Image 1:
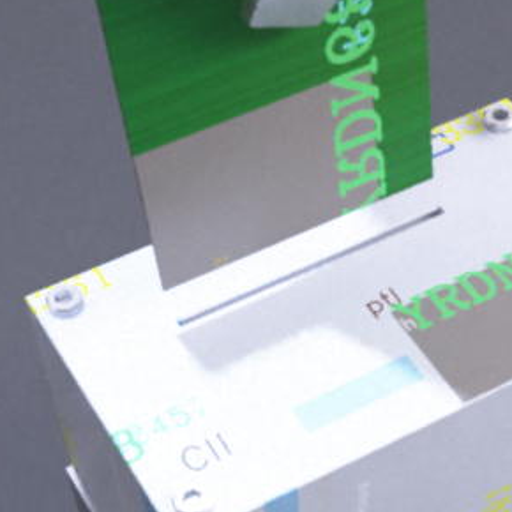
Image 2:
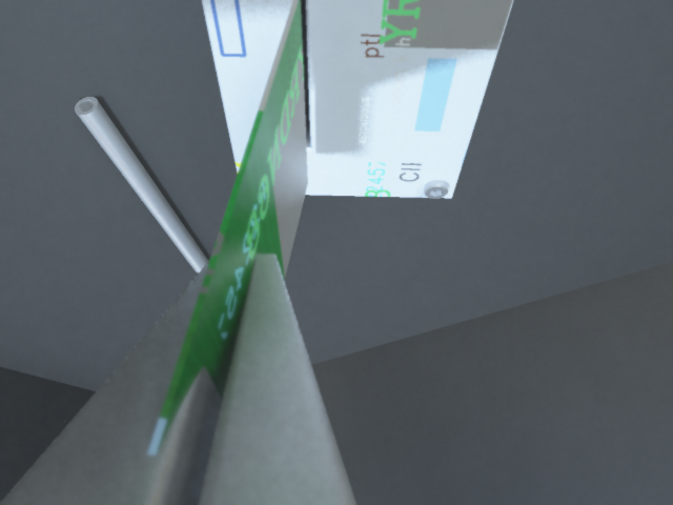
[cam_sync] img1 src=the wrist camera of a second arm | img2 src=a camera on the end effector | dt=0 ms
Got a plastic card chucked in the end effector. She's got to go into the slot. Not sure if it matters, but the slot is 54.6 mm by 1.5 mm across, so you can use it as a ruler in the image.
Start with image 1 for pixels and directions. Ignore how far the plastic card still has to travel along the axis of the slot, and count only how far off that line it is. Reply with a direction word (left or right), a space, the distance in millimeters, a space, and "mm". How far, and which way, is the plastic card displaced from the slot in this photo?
left 1.8 mm
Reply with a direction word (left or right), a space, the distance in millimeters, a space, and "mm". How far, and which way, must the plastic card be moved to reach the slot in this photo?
right 1.8 mm
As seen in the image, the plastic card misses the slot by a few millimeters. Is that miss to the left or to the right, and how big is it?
To the left, 1.8 mm
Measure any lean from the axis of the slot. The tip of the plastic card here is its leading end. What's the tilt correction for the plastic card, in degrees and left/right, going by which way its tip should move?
4° left
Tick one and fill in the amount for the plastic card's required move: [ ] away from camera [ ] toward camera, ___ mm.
Away from camera, 0.9 mm
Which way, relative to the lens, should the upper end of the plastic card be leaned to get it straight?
Toward the lens
